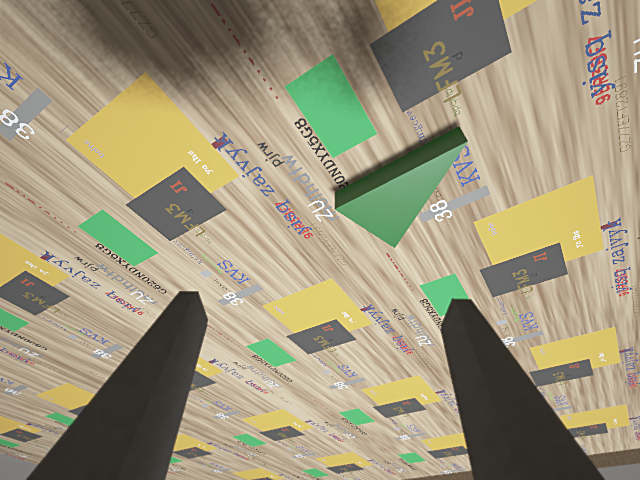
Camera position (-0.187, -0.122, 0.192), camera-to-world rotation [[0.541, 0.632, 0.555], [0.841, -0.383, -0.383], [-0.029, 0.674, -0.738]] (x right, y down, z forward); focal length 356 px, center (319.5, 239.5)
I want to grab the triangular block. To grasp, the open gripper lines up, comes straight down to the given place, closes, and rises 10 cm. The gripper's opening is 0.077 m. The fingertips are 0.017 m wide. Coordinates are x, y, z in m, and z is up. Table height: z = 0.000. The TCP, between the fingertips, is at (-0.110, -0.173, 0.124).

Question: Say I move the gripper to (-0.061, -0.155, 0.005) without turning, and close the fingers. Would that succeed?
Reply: Yes

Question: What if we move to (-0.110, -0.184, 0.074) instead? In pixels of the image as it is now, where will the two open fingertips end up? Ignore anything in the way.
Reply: (214, 221) and (392, 225)

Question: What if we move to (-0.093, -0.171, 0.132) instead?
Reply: (237, 351) and (475, 358)
